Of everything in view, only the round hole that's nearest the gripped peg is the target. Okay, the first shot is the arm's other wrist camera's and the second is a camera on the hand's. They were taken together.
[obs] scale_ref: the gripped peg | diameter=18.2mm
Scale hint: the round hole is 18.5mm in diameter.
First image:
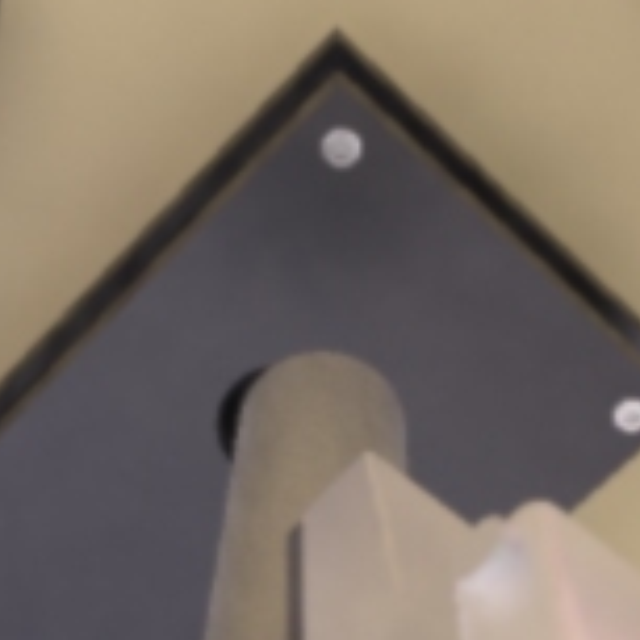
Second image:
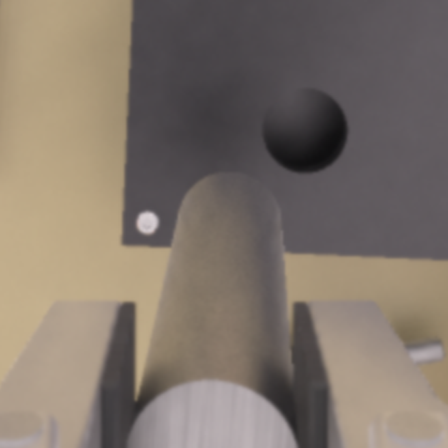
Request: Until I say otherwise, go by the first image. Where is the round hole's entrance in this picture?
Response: (285, 426)
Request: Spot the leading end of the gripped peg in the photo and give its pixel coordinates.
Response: (322, 429)
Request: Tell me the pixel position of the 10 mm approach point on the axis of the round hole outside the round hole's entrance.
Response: (285, 461)
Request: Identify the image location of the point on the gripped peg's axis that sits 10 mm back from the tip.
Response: (320, 465)
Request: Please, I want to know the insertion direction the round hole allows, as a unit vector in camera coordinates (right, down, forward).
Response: [-0.07, -0.50, 0.86]
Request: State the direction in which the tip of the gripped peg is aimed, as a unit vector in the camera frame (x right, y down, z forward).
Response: [-0.04, -0.42, 0.90]
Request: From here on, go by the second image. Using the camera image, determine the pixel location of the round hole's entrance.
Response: (305, 130)
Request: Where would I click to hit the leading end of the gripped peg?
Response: (229, 222)
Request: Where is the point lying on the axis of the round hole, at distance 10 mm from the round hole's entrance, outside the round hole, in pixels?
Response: (310, 140)
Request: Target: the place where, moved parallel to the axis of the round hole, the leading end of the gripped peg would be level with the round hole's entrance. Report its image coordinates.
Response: (226, 169)
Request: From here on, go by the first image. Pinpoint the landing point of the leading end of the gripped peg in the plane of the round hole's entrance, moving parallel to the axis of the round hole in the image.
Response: (319, 298)
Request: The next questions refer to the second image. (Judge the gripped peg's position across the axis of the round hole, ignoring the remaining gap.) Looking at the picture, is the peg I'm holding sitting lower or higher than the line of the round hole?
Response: lower
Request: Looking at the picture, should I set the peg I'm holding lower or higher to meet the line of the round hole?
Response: higher
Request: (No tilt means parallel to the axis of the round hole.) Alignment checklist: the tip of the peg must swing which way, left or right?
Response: left
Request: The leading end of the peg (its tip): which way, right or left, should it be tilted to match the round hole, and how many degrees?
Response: Left, 3°
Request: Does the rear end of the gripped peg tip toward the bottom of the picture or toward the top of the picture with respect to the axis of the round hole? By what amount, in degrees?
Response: 5 degrees down
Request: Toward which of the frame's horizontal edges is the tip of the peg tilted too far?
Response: Toward the top edge
